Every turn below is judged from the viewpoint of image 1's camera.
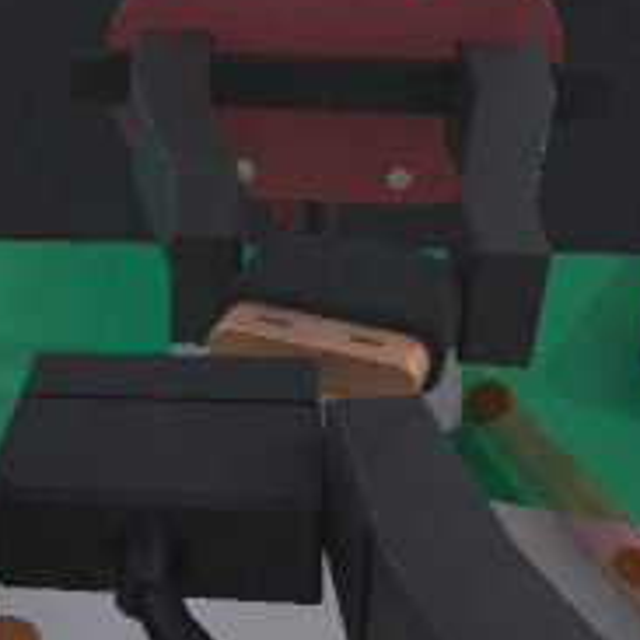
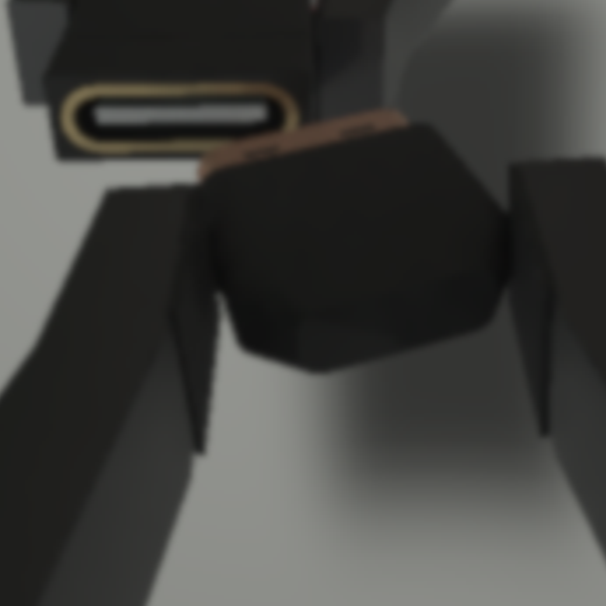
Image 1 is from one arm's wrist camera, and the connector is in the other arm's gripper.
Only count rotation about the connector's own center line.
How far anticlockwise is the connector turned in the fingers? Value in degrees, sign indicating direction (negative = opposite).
-1
